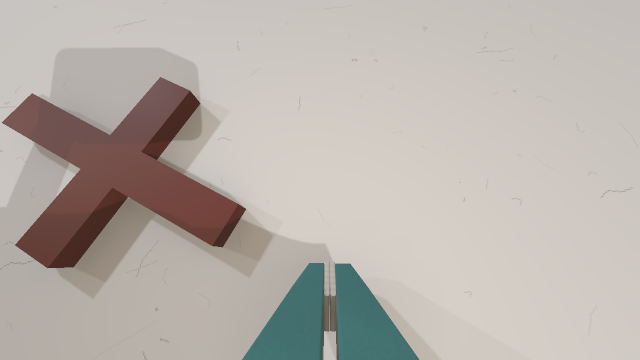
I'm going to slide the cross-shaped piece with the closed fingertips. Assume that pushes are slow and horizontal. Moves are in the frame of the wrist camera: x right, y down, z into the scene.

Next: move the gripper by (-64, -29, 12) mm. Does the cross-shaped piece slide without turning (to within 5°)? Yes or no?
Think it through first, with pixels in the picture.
The push goes from (329, 278) to (182, 200).
In the picture, it goes mostly left.
The center of mass is at (120, 164).
The push's line passes through the center of mass.
Pushing left, through the center of mass, slides it with almost no turn.
Answer: Yes

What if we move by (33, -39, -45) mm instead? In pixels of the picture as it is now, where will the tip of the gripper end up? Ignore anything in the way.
(498, 177)

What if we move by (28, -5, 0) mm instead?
(402, 266)

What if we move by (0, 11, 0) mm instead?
(329, 307)

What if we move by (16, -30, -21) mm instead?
(386, 207)
